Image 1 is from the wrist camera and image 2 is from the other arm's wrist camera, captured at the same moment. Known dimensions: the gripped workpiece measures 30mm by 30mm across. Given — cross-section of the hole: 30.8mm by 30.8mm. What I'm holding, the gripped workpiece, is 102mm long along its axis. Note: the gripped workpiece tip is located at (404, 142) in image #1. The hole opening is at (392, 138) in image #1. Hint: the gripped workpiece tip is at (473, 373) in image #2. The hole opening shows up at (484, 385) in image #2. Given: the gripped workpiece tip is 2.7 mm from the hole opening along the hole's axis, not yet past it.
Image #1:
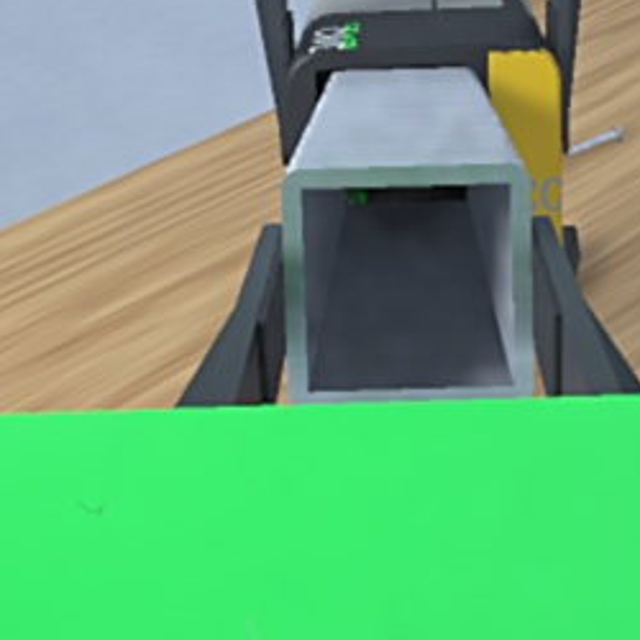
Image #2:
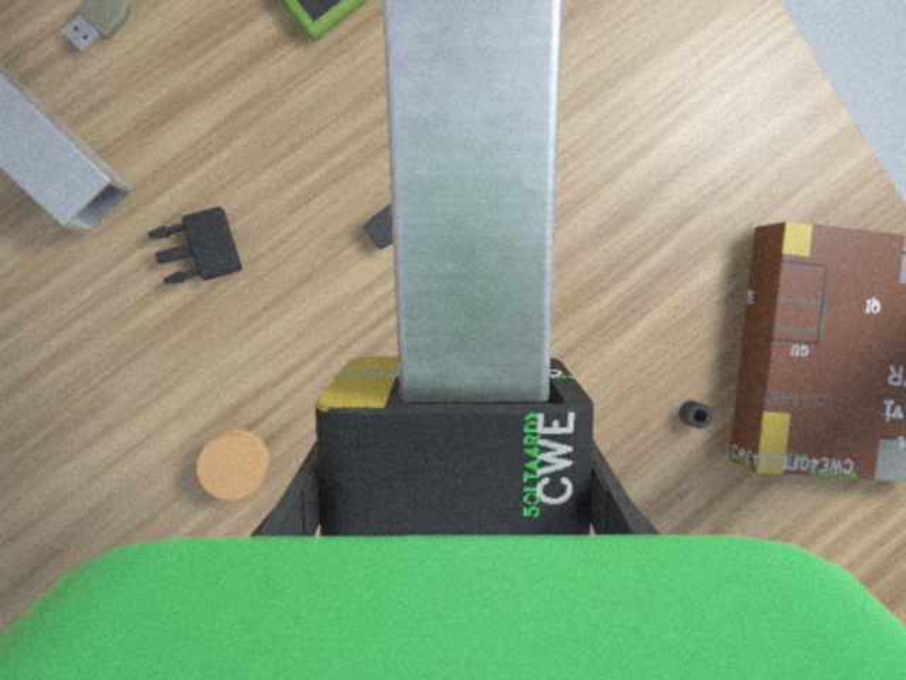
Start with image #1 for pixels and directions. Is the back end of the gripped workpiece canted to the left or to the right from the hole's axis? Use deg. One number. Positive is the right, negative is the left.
0
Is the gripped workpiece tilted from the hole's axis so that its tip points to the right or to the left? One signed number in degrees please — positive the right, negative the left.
0
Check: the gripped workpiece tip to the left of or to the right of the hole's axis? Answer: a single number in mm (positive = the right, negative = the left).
2
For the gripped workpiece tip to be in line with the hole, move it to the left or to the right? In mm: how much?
Left, 2 mm
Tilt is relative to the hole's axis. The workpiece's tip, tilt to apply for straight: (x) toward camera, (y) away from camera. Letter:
x
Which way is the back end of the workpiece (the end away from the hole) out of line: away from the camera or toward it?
Toward it
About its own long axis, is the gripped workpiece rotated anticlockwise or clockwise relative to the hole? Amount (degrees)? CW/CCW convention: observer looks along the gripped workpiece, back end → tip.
Clockwise, 1°
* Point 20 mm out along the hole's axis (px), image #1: (392, 172)
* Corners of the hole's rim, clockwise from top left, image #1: (314, 70), (464, 63), (469, 204), (323, 210)
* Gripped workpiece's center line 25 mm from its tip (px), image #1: (405, 165)
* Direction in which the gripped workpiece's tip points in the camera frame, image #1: [-0.01, -0.08, 1.00]
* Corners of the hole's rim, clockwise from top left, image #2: (418, 370), (545, 370), (566, 403), (410, 404)
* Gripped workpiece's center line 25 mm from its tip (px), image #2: (472, 261)
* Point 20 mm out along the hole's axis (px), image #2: (484, 294)
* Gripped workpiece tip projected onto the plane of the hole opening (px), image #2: (473, 385)
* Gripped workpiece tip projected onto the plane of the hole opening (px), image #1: (404, 137)
